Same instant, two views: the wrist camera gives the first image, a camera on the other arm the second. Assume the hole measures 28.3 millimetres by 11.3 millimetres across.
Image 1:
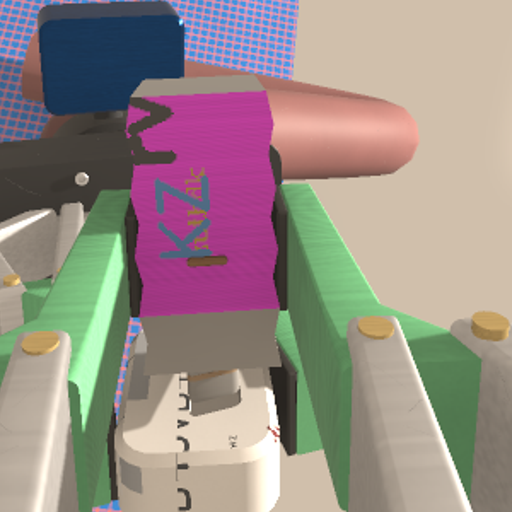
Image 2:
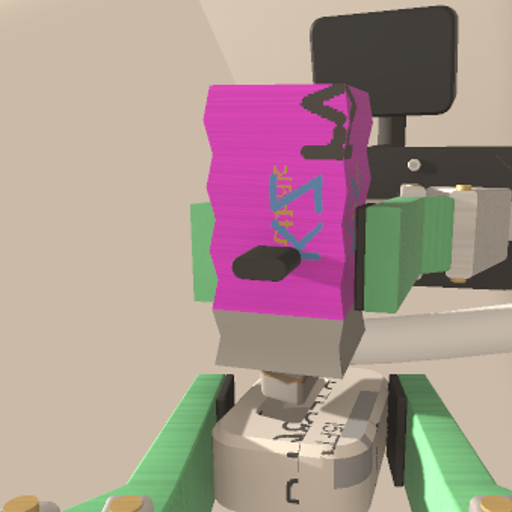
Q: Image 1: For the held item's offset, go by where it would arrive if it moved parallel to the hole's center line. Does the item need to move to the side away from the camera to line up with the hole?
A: Yes
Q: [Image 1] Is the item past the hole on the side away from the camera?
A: No
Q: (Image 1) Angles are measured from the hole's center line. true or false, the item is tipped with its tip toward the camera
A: true
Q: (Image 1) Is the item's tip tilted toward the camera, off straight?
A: Yes.
